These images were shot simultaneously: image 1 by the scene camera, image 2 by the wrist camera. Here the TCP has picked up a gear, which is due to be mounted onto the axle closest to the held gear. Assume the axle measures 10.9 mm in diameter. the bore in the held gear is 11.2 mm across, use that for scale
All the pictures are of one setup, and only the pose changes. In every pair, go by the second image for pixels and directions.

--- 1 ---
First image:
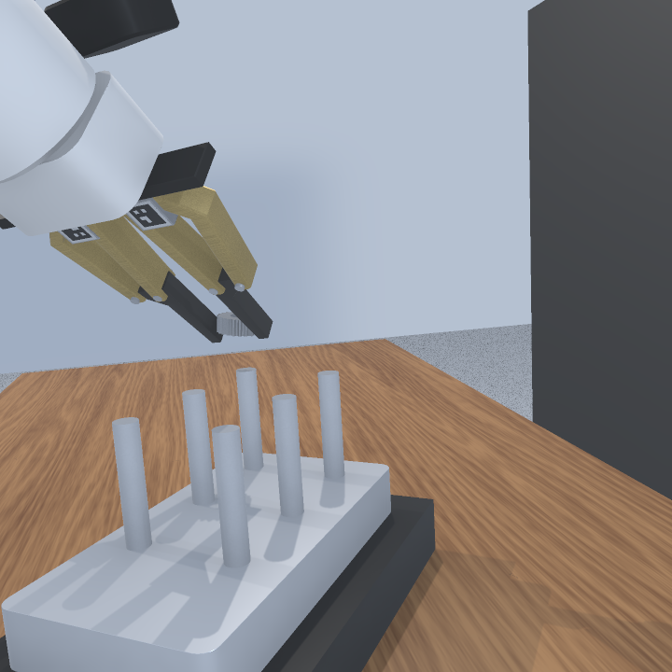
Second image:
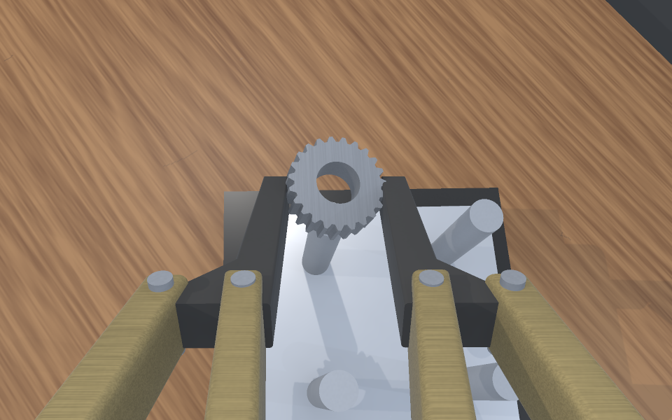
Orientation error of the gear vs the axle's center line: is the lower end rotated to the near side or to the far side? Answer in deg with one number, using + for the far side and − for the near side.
-2
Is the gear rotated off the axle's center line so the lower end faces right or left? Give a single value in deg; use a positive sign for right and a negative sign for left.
-7
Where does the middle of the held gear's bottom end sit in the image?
(330, 194)
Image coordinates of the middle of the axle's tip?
(329, 218)

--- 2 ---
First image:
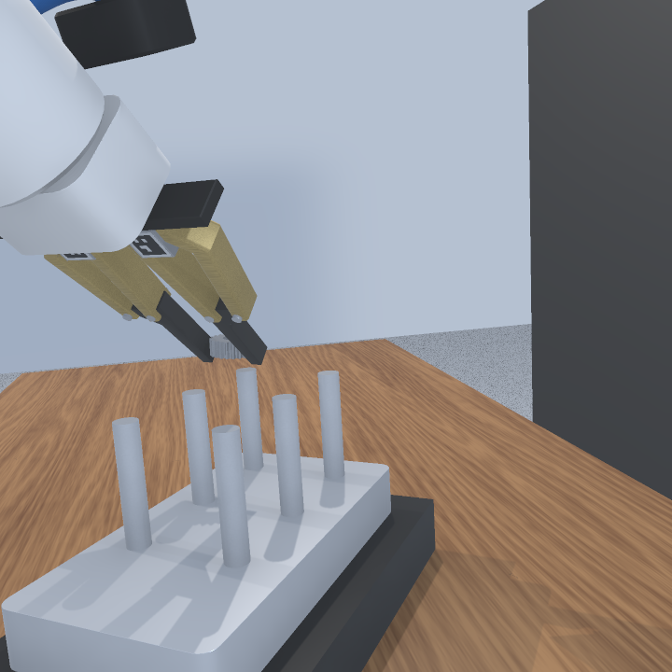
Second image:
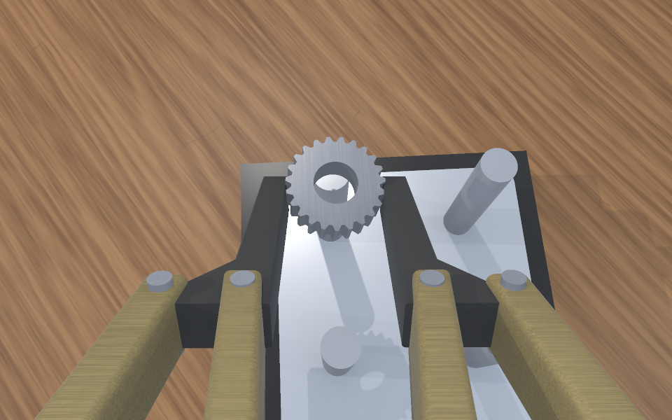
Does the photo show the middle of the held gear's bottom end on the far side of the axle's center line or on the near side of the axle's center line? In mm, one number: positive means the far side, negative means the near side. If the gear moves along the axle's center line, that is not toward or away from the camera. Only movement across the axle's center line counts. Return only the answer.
-10.5
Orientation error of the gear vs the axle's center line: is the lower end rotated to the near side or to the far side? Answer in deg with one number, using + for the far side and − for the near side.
0
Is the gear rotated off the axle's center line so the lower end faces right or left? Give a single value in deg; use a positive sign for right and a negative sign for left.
-4
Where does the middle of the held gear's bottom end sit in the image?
(333, 194)
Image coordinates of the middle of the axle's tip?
(330, 172)
